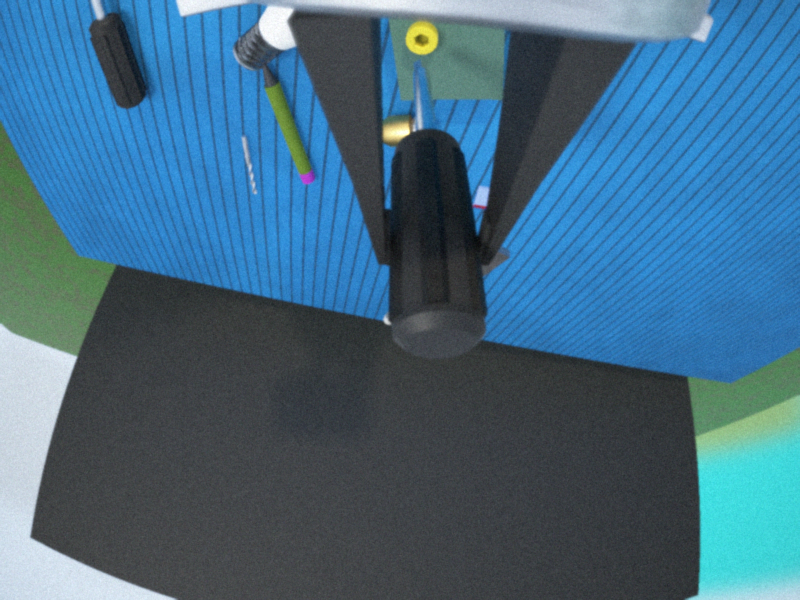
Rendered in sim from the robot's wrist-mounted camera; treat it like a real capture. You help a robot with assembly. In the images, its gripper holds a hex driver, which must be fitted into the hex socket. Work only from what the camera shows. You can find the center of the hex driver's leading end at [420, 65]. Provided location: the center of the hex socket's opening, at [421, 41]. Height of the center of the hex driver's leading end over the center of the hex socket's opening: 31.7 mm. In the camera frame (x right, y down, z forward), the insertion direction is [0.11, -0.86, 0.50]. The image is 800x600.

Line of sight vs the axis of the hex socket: 24 degrees

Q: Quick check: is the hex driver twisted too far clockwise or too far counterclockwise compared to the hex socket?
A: clockwise

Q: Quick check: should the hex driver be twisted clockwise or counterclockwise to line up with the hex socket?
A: counterclockwise

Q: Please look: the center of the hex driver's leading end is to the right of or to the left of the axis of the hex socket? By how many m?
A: Right, 0.0016 m

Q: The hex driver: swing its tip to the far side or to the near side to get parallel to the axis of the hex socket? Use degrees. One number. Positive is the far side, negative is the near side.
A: -1

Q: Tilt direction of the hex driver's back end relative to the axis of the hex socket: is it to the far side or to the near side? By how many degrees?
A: Near side, 1 degree

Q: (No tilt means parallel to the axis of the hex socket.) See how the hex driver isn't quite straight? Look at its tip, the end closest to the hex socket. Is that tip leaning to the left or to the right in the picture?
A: Left
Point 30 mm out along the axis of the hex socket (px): [417, 64]
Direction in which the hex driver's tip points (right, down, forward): [0.00, -0.86, 0.52]
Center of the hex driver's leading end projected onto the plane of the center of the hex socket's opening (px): [424, 41]
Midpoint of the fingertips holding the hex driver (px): [433, 258]
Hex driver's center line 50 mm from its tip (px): [425, 120]
